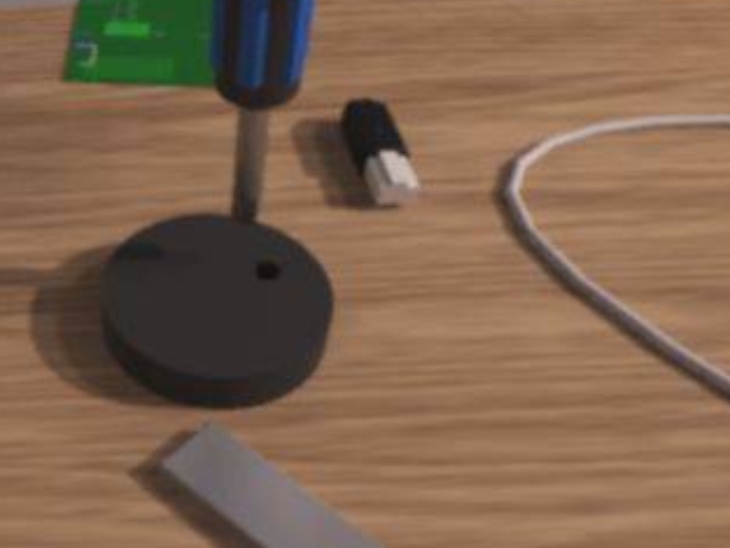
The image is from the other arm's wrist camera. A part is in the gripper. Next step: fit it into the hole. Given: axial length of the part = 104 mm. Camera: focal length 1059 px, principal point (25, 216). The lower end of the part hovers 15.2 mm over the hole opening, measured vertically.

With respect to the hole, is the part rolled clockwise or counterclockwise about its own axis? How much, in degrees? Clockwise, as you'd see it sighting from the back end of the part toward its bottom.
Can't tell exactly from this view: somewhere between 10° clockwise and 18° counterclockwise. A closer look or another angle would help.
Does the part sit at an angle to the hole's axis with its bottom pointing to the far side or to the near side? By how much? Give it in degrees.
5° to the far side
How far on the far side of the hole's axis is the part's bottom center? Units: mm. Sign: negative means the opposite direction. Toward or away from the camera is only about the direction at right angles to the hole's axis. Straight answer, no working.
+4
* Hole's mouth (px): (266, 270)
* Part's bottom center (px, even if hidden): (245, 216)
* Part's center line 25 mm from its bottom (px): (251, 147)
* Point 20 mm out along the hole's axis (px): (274, 216)
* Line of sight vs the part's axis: 44°
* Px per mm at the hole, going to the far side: 2.5
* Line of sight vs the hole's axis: 46°
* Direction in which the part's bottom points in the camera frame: [0.09, 0.70, 0.71]
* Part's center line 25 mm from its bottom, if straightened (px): (254, 142)
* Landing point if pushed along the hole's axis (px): (240, 256)
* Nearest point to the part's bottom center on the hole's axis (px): (272, 229)
